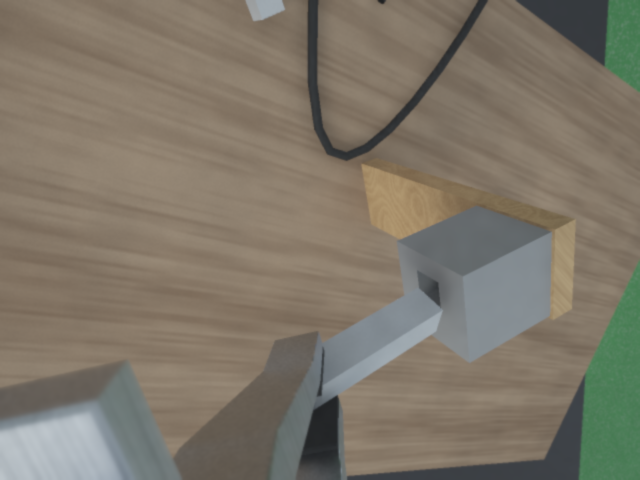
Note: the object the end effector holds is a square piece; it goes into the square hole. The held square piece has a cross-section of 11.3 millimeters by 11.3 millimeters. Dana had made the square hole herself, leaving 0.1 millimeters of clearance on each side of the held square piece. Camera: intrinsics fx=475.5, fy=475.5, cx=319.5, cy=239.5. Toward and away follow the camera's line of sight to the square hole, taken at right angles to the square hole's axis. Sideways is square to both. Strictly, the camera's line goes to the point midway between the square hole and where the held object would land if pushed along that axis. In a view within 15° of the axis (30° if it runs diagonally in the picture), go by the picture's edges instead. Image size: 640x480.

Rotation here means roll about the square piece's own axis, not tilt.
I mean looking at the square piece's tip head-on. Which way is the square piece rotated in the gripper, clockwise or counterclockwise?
Counterclockwise
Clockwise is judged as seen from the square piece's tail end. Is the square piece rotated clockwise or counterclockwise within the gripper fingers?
Clockwise
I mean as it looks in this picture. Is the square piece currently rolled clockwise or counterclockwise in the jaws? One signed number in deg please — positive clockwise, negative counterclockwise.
+30
